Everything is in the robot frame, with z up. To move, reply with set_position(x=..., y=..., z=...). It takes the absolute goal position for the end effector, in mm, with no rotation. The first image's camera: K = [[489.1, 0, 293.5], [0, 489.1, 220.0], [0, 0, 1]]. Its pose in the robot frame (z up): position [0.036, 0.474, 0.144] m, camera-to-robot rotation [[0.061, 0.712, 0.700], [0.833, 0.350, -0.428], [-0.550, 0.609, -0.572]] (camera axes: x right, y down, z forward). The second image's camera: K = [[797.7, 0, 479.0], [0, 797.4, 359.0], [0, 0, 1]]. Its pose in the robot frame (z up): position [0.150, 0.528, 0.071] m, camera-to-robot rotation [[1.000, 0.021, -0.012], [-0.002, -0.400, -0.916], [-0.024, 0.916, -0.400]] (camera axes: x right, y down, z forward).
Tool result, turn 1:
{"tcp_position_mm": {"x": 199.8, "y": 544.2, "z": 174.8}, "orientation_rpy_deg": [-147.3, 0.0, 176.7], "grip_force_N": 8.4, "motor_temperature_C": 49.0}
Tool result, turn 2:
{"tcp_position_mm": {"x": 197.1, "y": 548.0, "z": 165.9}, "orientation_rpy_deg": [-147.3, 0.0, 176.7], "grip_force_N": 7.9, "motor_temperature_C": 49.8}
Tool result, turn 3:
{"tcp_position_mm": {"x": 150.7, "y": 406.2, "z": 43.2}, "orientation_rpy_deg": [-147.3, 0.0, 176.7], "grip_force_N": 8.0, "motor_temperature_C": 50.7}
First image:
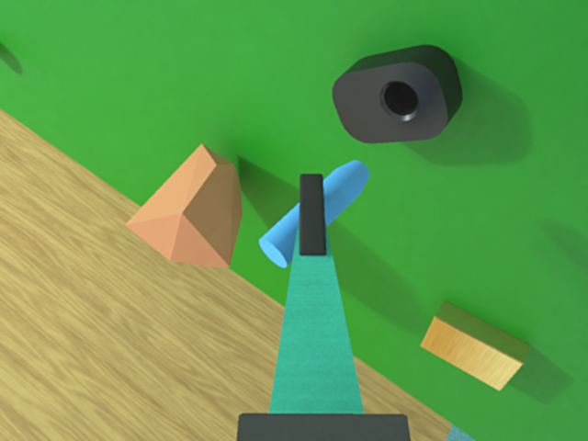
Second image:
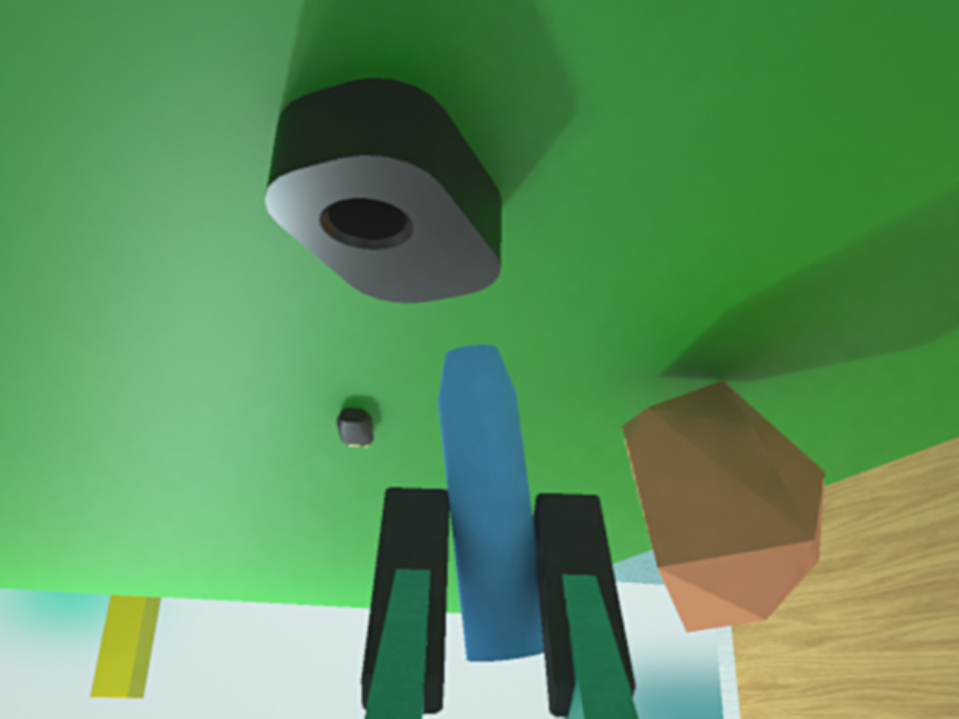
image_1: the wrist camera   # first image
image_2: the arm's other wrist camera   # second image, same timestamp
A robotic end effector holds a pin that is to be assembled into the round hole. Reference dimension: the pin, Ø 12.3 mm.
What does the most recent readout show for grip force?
8.0 N
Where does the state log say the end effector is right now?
{"x": 150.7, "y": 406.2, "z": 43.2}
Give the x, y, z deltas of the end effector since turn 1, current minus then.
{"x": -49.1, "y": -138.0, "z": -131.6}
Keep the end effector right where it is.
set_position(x=150.7, y=406.2, z=43.2)
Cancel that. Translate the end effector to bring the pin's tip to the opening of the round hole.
set_position(x=133.0, y=409.9, z=22.5)
